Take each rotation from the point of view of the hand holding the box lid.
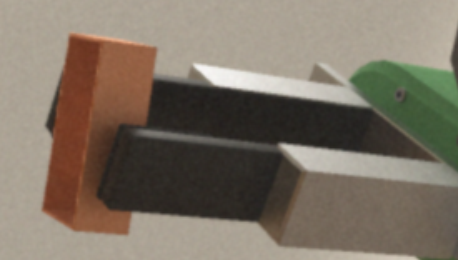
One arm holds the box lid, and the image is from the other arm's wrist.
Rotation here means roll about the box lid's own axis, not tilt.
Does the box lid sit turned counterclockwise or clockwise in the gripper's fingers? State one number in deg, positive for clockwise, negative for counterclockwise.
18
